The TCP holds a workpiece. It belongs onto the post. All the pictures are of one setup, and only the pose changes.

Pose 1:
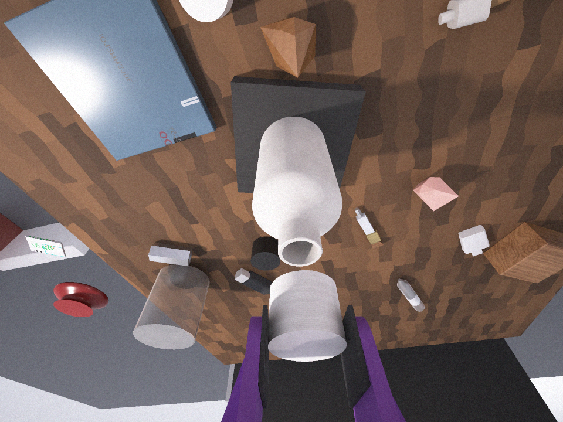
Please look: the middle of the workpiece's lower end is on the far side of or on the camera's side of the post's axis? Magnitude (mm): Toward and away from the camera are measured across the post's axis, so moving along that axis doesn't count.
0 mm
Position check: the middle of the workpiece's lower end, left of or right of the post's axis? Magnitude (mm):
0 mm
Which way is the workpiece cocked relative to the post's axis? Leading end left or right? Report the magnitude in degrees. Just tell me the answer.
0°
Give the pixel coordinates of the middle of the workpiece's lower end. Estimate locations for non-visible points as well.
[302, 289]
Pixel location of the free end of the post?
[300, 253]
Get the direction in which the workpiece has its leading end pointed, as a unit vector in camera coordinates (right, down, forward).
[0.00, -0.66, 0.76]

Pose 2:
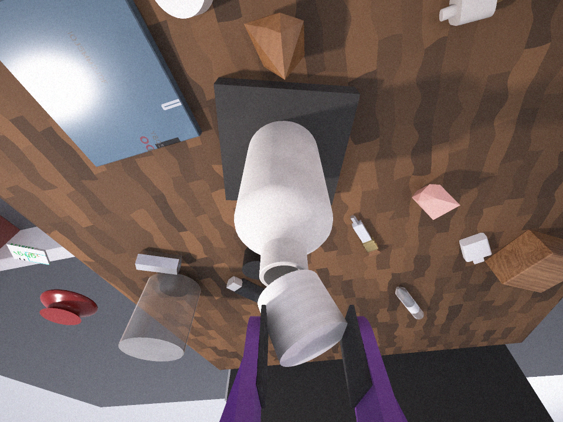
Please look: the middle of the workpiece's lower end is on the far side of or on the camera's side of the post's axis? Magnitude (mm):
far side, 2 mm
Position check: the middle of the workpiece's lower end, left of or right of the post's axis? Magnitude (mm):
right, 2 mm
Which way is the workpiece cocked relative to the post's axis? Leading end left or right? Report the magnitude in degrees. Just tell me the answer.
left, 23°
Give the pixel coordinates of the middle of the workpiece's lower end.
[288, 291]
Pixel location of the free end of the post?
[284, 277]
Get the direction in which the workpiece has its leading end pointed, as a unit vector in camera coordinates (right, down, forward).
[-0.39, -0.61, 0.69]
